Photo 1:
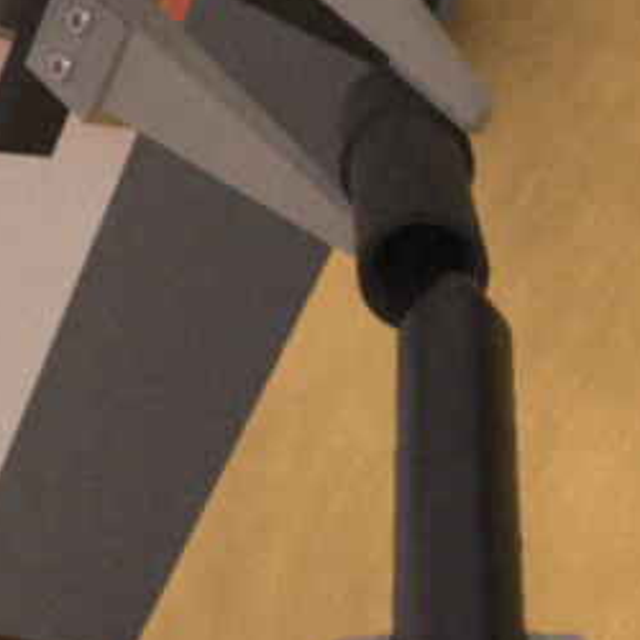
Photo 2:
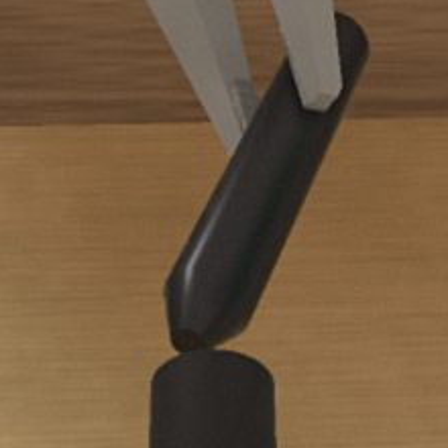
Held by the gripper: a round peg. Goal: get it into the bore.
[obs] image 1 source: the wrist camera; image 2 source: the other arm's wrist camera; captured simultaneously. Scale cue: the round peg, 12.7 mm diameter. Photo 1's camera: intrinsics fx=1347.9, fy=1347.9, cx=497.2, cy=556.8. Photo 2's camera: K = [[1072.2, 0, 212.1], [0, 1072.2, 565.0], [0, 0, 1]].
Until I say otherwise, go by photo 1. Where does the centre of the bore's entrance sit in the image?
(423, 274)

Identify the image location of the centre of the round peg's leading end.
(454, 289)

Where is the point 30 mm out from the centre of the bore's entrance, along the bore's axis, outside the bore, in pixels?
(443, 404)

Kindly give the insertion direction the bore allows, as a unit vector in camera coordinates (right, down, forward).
[-0.11, -0.60, 0.79]

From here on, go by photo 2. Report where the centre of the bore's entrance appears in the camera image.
(212, 388)

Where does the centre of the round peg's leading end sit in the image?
(187, 343)

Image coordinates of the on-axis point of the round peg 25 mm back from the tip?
(245, 224)

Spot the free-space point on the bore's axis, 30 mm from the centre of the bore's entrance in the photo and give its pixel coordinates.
(212, 213)

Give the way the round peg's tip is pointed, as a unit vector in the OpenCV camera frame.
[-0.32, 0.79, -0.52]

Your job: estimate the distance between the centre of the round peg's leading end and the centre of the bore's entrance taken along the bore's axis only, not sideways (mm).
8 mm

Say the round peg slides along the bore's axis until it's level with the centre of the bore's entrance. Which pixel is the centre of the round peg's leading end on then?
(187, 395)

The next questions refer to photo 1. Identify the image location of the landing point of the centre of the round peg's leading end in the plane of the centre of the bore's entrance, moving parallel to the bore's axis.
(448, 257)

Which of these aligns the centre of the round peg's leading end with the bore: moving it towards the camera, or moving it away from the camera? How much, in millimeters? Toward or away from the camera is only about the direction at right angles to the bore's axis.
Away, 2 mm

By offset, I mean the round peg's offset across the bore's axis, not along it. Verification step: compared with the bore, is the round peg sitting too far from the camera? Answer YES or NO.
NO

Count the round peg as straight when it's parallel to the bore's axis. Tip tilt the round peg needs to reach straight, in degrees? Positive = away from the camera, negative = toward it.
+19°

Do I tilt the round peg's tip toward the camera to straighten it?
No.

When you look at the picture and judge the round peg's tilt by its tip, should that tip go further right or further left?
The tip should go further left.

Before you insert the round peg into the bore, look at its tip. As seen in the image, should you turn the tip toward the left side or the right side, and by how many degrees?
The left side, 7 degrees

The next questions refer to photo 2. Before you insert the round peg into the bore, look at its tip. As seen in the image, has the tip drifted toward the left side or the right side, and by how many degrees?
The left side, 19 degrees
